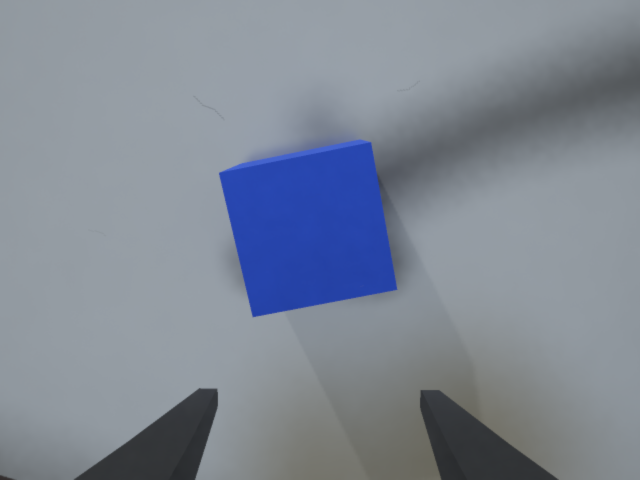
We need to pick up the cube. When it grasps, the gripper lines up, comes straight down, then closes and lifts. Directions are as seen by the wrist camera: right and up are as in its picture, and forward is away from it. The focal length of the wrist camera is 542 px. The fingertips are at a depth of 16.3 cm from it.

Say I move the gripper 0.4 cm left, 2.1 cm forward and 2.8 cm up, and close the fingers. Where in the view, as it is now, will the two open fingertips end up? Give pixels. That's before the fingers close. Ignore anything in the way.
(217, 297) and (396, 298)

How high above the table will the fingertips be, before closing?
3.2 cm

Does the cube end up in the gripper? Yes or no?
No

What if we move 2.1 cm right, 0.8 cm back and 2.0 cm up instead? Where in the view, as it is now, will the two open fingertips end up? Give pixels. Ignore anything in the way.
(285, 334) and (497, 336)

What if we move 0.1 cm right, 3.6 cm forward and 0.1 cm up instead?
(238, 364) and (403, 365)

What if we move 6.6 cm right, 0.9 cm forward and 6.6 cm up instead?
(430, 181) and (623, 182)

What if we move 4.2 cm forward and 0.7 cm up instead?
(238, 346) and (399, 347)

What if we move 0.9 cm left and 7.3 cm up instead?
(187, 155) and (389, 156)

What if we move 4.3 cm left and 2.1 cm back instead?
(40, 418) and (271, 420)
